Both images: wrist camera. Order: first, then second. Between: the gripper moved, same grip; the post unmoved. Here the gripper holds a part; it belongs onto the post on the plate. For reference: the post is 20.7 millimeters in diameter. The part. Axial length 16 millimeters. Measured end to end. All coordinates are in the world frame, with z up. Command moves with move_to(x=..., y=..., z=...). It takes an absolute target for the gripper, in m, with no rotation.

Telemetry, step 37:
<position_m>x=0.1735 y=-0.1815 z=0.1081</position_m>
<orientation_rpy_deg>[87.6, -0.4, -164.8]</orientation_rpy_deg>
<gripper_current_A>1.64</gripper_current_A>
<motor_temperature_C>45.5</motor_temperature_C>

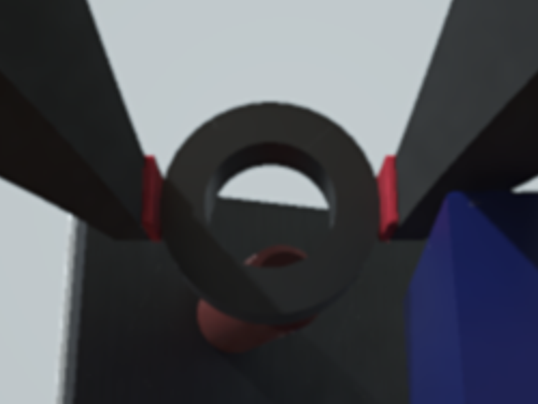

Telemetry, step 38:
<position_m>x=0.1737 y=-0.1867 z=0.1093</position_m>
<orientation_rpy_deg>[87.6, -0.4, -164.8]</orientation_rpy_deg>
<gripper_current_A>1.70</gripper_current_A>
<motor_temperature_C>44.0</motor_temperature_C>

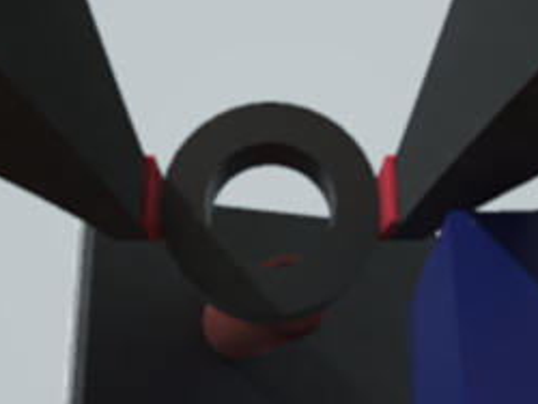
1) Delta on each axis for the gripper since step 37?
x=0.0002 y=-0.0052 z=0.0012
